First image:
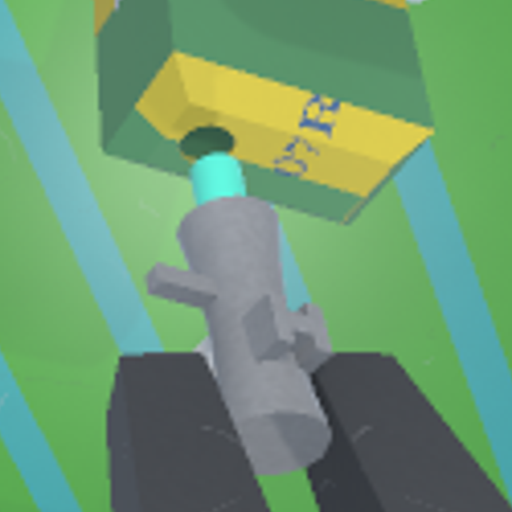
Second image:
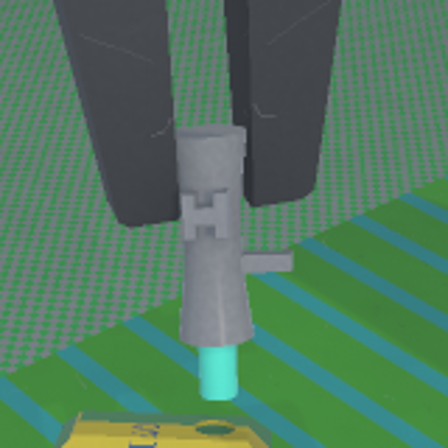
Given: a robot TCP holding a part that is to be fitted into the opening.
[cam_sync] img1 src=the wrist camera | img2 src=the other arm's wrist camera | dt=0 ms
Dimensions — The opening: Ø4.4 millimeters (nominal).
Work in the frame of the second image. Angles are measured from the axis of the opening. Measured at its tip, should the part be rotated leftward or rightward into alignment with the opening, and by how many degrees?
Leftward, 4°
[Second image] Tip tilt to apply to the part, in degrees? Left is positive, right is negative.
+4°
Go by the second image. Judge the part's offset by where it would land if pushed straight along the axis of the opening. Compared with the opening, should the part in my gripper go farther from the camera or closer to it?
It should go farther from the camera.
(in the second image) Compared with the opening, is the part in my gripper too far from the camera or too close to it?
It's too close to the camera.
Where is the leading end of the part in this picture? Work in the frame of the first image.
[214, 169]
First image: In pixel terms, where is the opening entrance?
[207, 145]
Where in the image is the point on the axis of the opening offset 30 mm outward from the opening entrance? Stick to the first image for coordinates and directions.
[240, 445]
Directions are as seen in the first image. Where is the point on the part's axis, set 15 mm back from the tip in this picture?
[246, 315]
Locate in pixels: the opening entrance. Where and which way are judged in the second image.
[214, 427]
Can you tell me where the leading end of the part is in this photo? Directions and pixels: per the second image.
[219, 394]
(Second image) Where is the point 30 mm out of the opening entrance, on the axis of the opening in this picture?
[222, 136]
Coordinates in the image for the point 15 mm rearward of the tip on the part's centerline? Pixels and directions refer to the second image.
[212, 251]
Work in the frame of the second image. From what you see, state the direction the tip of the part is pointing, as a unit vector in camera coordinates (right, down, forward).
[0.07, 0.92, 0.38]
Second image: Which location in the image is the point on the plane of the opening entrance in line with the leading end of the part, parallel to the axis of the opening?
[218, 432]
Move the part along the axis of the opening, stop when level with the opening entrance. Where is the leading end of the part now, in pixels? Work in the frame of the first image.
[210, 133]
